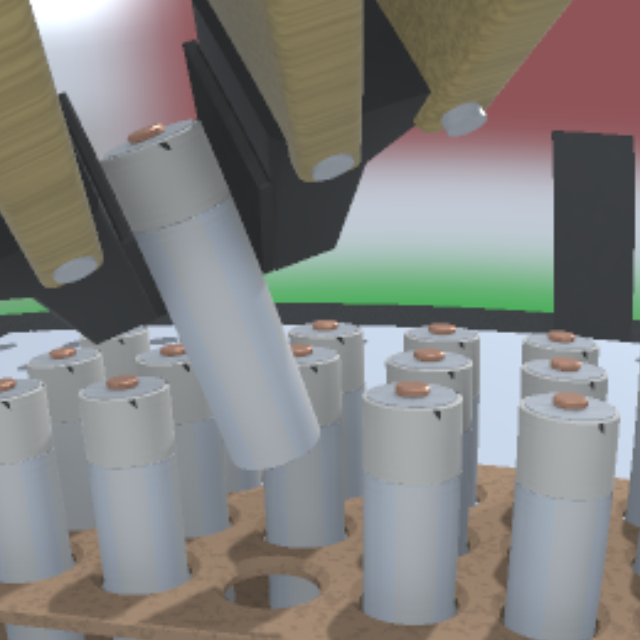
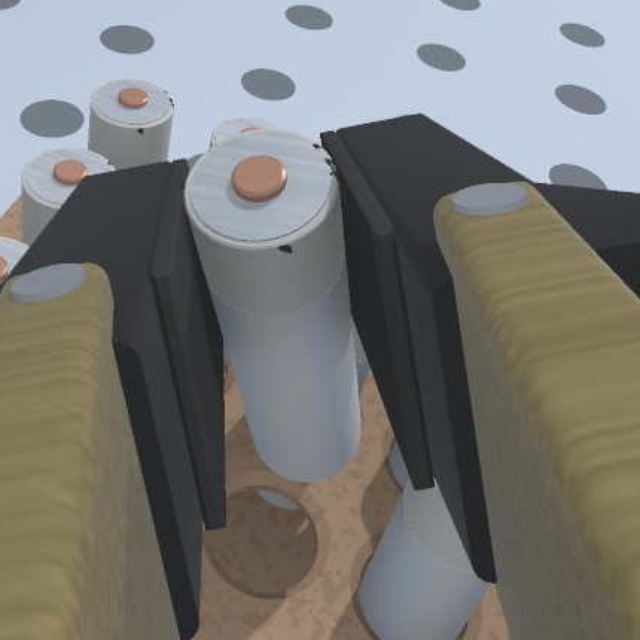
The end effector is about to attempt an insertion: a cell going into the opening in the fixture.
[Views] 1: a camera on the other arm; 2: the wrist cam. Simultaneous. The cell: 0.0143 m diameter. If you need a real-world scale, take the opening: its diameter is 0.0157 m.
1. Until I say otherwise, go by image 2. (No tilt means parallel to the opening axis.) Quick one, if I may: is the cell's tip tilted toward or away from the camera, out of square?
Away
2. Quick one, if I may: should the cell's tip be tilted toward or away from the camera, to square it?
Toward
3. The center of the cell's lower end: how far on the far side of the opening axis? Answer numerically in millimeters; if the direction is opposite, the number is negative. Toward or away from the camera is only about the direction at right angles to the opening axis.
+3
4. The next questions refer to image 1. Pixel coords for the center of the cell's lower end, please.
(276, 445)
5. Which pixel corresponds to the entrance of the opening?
(272, 580)
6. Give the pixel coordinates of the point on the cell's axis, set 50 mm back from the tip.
(147, 137)
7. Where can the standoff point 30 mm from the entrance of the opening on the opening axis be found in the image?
(261, 399)
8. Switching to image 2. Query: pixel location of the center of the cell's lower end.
(306, 428)
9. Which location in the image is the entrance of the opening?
(266, 531)
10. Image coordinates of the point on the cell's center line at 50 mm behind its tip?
(259, 182)
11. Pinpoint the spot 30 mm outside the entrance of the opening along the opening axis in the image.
(305, 404)
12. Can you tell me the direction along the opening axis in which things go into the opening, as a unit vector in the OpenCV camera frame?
[-0.16, 0.80, 0.58]
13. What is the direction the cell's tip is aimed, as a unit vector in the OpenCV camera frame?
[0.13, 0.71, 0.70]
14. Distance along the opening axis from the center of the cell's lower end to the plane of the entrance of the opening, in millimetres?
22 mm
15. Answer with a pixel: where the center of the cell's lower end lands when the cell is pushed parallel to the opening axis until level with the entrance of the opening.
(278, 516)
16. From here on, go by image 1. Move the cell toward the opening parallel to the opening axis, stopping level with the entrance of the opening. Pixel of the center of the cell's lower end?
(282, 573)
